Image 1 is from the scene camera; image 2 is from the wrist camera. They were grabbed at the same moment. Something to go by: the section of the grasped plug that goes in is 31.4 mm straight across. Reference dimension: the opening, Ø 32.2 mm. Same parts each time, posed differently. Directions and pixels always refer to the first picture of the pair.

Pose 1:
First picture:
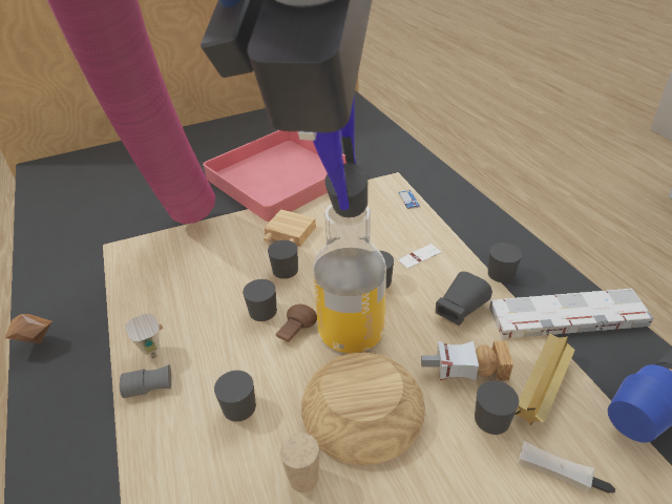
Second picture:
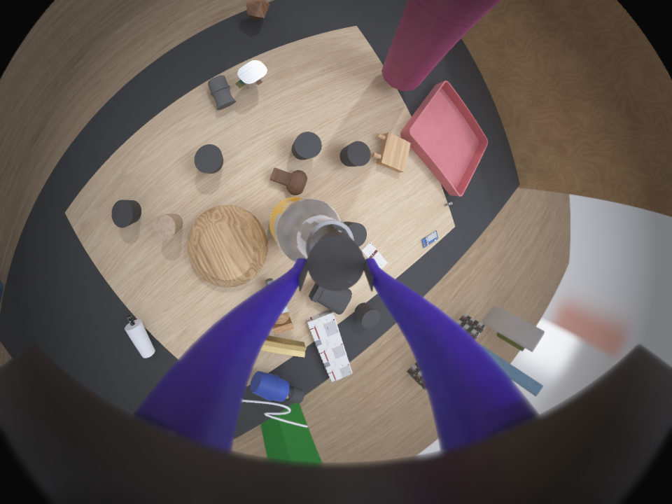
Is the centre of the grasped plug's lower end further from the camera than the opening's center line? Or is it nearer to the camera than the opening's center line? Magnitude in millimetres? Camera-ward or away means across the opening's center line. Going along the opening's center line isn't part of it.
0.1 mm nearer
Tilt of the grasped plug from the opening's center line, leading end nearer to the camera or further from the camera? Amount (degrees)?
20.3 degrees further
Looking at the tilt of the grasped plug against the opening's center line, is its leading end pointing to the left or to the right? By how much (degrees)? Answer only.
4.8 degrees right
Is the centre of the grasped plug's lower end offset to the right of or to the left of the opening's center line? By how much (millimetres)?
2.4 mm right

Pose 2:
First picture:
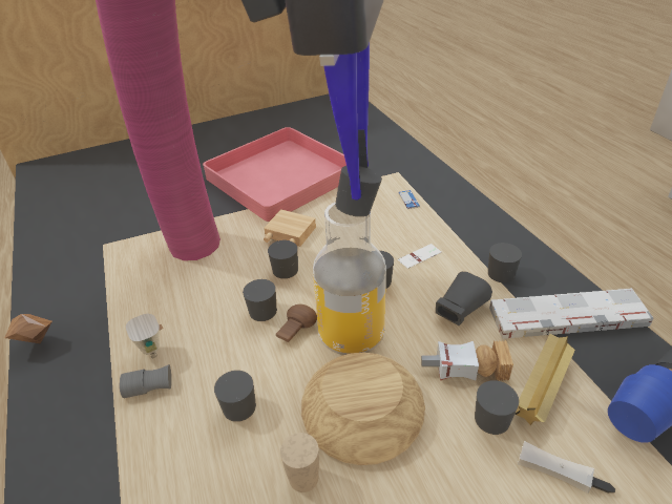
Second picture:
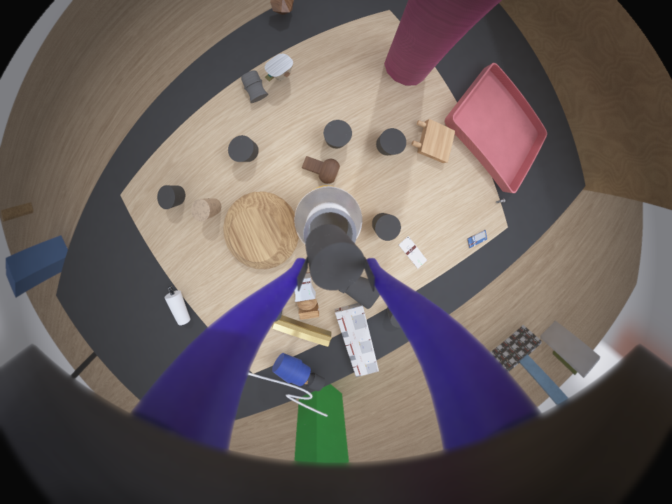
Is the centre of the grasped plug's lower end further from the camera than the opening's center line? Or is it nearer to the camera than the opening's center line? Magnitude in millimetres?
3.7 mm nearer
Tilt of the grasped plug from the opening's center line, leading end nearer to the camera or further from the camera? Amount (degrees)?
10.0 degrees nearer
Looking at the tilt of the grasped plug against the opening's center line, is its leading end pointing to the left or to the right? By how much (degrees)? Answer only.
15.2 degrees left
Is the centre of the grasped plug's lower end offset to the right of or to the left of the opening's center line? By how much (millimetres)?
4.3 mm right

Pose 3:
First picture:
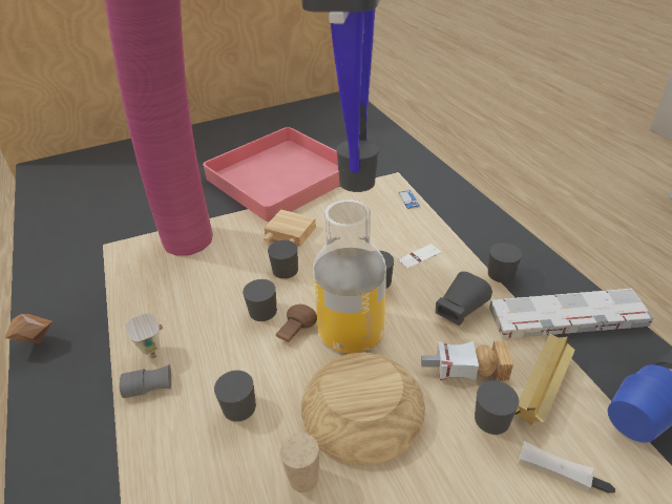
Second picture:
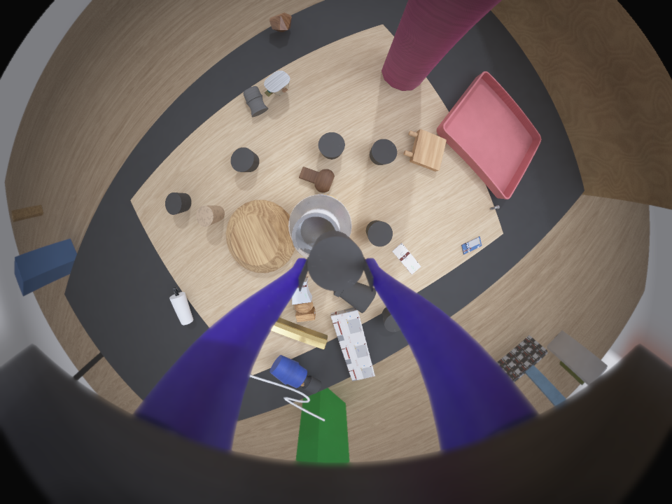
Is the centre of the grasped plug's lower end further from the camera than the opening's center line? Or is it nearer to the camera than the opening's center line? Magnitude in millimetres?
12.4 mm further
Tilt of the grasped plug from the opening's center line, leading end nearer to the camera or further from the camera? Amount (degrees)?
2.0 degrees nearer
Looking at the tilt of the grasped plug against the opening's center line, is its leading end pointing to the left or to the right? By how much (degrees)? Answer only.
1.4 degrees left
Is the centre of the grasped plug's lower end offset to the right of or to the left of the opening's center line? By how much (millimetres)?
8.8 mm right

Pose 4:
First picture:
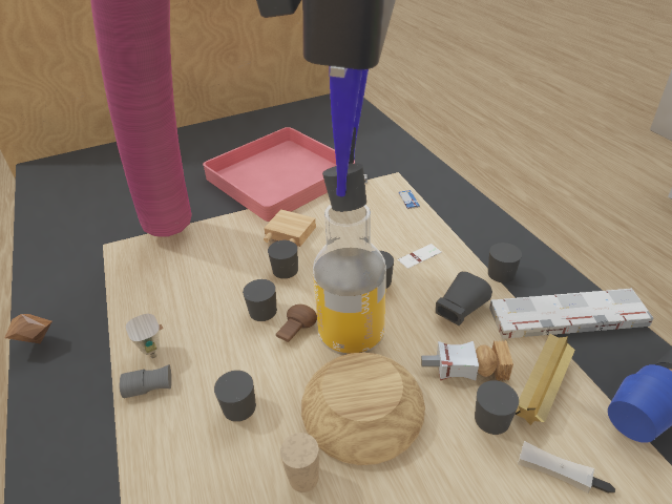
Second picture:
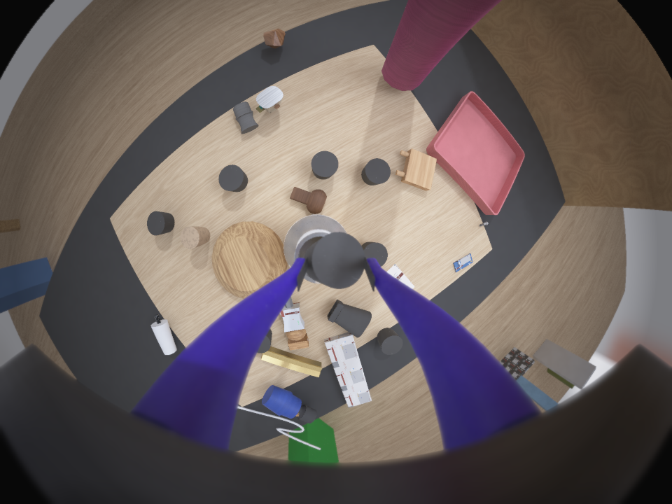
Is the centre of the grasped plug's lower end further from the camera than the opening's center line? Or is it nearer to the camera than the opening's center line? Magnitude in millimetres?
1.8 mm further
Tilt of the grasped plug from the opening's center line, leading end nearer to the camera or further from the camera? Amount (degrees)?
15.9 degrees nearer
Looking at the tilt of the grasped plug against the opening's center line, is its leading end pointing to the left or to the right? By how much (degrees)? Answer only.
8.6 degrees right
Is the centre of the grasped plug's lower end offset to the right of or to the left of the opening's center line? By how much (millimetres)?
1.9 mm right
